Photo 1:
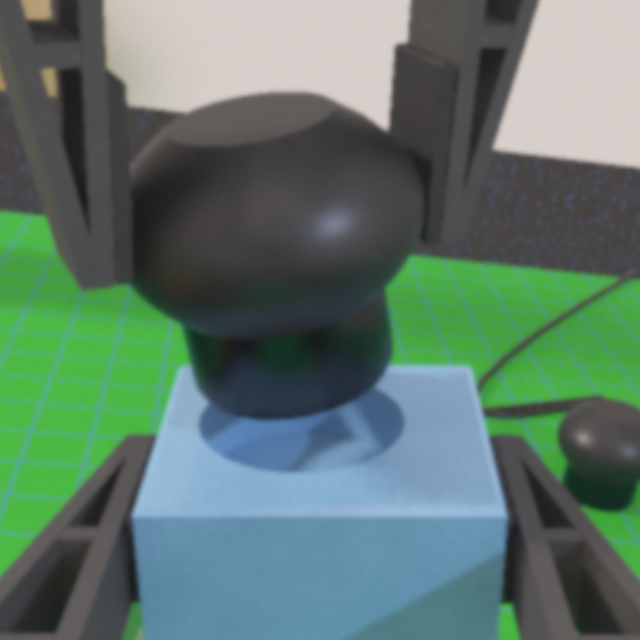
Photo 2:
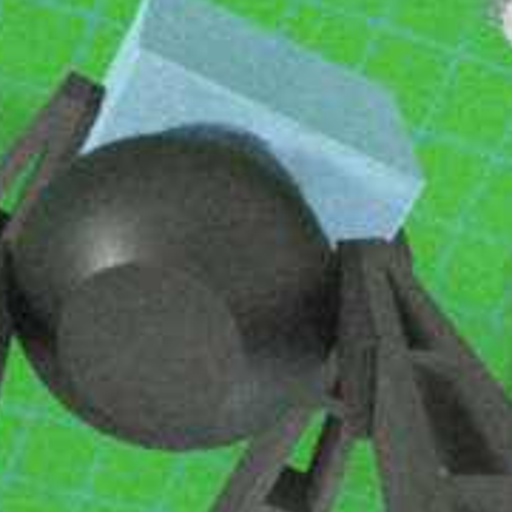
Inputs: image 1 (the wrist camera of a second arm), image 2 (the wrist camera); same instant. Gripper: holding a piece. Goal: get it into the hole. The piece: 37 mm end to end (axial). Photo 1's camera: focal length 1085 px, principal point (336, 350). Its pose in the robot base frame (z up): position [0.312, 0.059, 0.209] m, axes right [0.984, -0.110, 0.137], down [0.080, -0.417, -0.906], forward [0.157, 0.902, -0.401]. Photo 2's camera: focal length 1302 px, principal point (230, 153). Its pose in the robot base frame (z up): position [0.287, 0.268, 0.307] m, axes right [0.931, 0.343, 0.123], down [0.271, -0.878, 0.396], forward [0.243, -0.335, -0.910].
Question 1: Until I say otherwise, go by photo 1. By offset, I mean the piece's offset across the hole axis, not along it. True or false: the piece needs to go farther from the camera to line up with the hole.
False
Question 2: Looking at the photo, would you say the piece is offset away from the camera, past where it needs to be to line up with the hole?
Yes
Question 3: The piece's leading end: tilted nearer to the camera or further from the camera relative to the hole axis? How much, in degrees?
further, 4 degrees
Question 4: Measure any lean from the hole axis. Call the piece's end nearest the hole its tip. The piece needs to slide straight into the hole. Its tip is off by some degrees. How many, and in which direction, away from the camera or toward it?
4 degrees, away from the camera.
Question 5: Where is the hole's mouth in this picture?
(301, 419)
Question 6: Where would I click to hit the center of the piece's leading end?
(294, 367)
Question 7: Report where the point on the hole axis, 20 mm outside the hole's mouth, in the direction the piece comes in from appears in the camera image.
(299, 289)
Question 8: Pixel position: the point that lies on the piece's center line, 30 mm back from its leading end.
(259, 168)
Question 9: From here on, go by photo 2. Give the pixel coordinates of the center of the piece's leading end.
(206, 218)
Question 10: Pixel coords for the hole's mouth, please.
(206, 216)
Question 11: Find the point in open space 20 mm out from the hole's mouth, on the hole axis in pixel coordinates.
(201, 277)
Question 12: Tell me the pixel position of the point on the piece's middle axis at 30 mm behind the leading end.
(161, 319)
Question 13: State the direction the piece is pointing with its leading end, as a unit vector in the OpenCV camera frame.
[0.16, -0.35, 0.92]
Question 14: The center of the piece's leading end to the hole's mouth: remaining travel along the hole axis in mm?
7 mm
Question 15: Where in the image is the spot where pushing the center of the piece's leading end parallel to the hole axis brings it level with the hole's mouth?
(207, 199)
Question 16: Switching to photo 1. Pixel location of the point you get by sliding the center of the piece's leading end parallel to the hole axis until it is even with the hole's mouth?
(295, 411)
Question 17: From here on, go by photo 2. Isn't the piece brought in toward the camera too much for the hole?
Yes
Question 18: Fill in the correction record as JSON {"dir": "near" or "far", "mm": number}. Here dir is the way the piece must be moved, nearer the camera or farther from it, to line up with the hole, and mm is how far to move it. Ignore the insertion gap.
{"dir": "far", "mm": 3}
